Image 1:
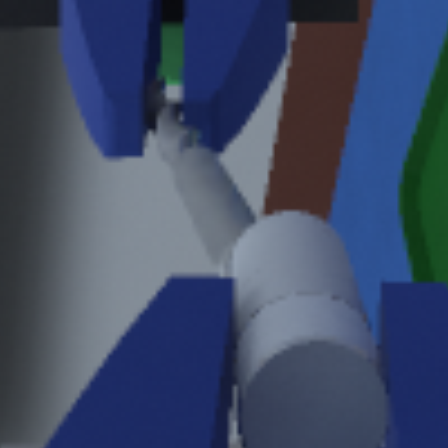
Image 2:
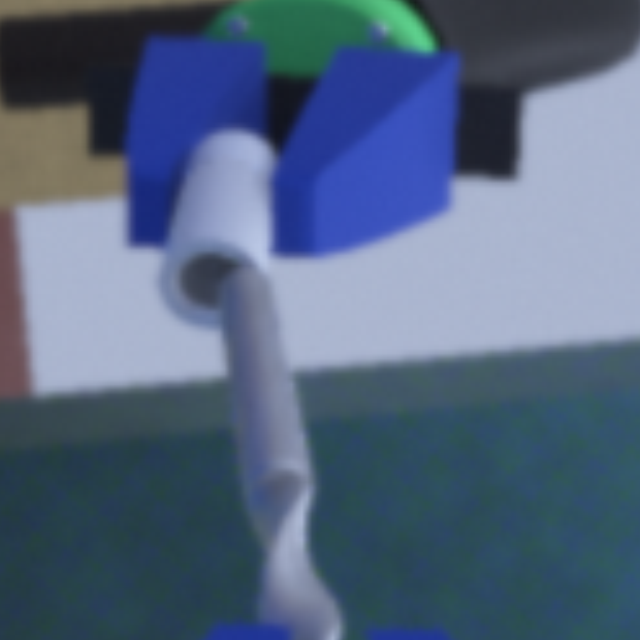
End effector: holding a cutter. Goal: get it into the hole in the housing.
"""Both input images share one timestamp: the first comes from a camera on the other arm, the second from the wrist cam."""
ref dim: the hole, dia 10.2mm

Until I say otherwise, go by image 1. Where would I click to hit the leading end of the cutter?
(250, 268)
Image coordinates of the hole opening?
(289, 269)
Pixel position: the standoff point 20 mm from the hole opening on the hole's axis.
(280, 218)
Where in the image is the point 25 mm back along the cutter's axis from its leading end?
(217, 208)
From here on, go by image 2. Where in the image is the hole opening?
(210, 285)
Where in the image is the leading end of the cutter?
(244, 288)
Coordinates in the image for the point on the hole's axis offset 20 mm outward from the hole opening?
(195, 362)
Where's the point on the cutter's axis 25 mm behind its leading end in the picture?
(261, 388)
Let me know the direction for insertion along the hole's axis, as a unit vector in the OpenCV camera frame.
[0.00, -0.45, 0.89]
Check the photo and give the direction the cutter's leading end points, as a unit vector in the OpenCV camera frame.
[-0.17, -0.45, 0.88]
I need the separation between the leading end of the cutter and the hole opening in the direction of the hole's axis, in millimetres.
0.8 mm
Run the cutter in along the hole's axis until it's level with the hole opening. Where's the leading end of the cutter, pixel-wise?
(245, 286)
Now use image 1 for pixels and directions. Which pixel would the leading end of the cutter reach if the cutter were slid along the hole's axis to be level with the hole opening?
(250, 270)
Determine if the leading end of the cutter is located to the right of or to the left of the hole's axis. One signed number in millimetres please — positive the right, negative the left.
-5.3
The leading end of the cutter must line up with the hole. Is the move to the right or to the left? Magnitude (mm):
right, 5.3 mm
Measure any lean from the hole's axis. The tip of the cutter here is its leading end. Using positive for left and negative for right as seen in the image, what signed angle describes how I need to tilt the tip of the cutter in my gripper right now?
10°
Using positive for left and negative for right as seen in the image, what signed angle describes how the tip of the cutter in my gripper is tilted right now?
-10°
